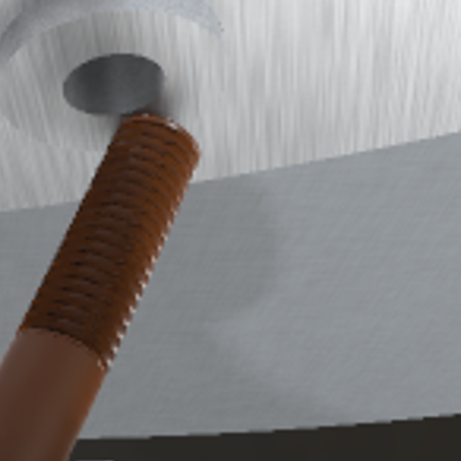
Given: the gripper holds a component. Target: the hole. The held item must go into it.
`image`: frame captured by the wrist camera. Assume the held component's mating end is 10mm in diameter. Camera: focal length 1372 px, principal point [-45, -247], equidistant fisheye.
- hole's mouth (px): [113, 85]
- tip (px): [158, 142]
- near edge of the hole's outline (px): [108, 54]
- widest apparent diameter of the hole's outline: 103 px
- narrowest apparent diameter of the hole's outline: 60 px
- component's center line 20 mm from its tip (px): [92, 287]
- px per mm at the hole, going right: 9.6
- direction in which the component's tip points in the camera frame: [0.42, -0.54, 0.73]
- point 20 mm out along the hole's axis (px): [137, 249]
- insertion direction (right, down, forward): [-0.04, -0.63, 0.77]
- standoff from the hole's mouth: 2.2 mm
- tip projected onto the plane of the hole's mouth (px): [156, 126]
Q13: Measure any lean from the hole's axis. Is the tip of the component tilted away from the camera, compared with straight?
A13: Yes
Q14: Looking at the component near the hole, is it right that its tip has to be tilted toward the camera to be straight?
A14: Yes
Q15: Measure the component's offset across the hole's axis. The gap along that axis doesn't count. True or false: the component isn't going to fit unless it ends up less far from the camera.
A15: True
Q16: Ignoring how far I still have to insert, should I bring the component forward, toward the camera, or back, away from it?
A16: I should bring it forward.
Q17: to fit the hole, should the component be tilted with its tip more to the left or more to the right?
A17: left
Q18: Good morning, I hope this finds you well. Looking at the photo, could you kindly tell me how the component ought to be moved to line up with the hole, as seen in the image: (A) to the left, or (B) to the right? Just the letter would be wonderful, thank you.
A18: A
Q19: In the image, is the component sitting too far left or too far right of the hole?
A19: Right
